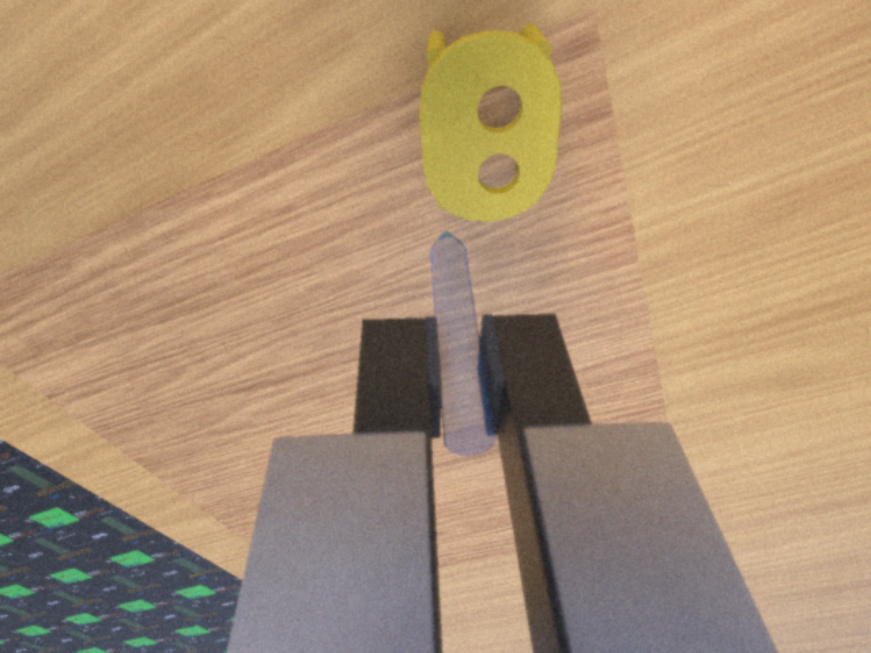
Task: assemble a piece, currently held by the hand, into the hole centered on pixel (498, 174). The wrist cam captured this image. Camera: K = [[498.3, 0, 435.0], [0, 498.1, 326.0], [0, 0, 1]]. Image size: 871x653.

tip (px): x=446, y=234
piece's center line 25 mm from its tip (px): x=453, y=300
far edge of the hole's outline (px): x=500, y=193
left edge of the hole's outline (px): x=478, y=177
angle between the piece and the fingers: 0 degrees
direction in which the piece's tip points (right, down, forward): [-0.05, -0.69, 0.72]
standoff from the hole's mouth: 29 mm
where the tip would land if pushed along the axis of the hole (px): x=444, y=183

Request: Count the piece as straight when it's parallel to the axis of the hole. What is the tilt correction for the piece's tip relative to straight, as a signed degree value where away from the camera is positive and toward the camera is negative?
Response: +4°

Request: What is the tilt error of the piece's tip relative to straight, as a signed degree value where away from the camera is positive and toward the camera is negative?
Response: -4°

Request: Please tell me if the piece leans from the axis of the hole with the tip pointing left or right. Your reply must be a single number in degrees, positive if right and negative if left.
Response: -2

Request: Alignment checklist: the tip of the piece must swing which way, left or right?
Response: right
